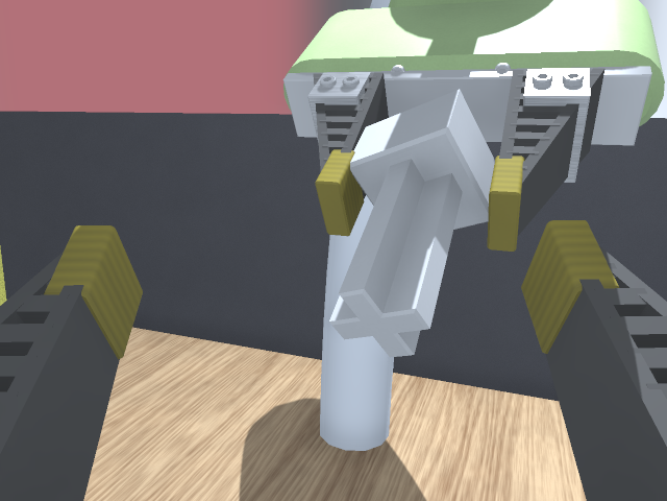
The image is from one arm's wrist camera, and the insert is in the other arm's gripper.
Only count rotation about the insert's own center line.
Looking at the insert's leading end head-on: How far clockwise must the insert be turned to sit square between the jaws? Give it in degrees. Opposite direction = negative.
24
